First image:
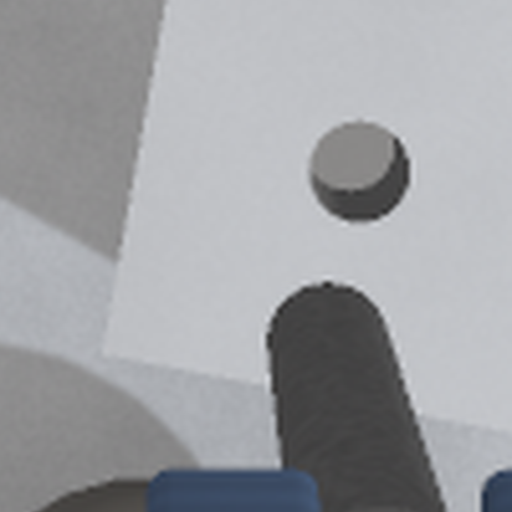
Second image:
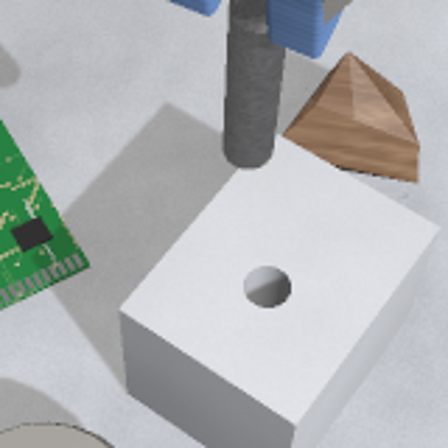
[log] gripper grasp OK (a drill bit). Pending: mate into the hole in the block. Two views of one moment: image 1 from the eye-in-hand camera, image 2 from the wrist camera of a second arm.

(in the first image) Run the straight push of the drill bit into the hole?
Not yet. Swing the drill bit's back end 2.2° left and 5.7° toward the top of the picture, pivoting on its leading end. Shift the drill bit 4.4 mm right and 4.4 mm toward the top of the picture. Then push it straight in.
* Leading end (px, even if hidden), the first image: [326, 337]
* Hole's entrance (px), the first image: [359, 172]
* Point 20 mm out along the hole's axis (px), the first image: [372, 206]
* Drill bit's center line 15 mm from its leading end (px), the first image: [345, 425]
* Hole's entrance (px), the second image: [267, 286]
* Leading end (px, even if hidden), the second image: [247, 149]
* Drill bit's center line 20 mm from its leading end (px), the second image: [254, 75]
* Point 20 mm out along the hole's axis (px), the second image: [274, 229]
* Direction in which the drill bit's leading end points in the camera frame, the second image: [0.00, 0.39, 0.92]
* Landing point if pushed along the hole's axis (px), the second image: [235, 296]
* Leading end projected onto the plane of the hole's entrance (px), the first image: [309, 222]
